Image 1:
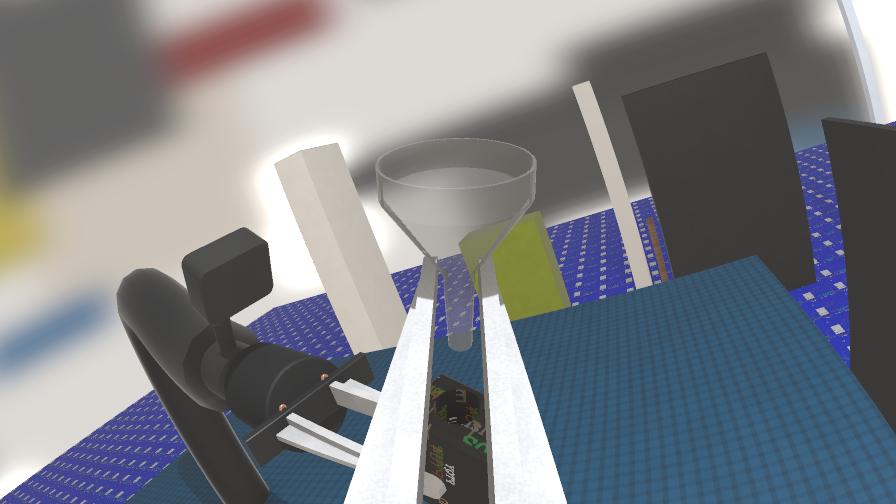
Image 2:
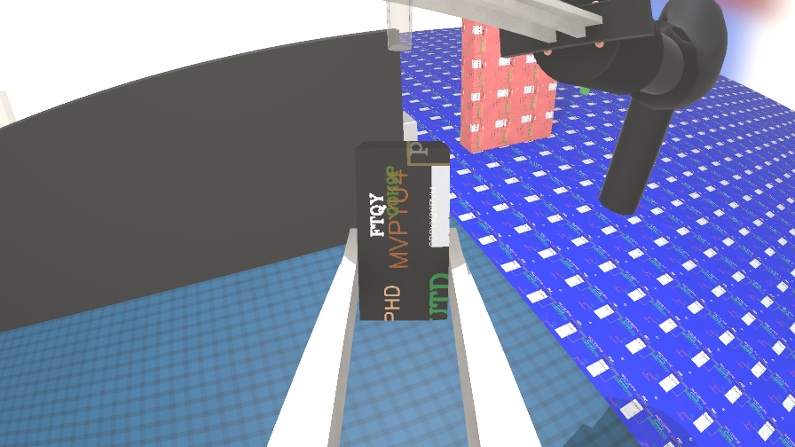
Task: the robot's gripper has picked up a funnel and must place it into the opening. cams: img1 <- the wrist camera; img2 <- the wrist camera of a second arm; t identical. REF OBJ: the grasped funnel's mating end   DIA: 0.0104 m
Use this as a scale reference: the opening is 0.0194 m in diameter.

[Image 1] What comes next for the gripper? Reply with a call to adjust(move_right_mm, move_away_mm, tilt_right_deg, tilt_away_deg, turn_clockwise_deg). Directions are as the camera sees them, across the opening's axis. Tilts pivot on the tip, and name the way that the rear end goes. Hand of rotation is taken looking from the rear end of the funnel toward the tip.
adjust(-1.3, 1.4, 0, 0, 0)
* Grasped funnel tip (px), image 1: (460, 343)
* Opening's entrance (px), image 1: (457, 406)
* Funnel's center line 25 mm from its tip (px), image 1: (458, 284)
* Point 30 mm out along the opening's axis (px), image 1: (456, 349)
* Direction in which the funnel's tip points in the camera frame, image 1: [0.03, 0.88, 0.47]
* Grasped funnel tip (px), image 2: (399, 48)
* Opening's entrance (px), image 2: (399, 141)
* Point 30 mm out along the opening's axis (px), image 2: (398, 58)
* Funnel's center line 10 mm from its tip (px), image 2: (399, 22)
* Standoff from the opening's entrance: 33.8 mm
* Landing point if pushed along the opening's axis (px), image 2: (400, 141)
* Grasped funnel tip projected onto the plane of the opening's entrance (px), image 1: (461, 408)
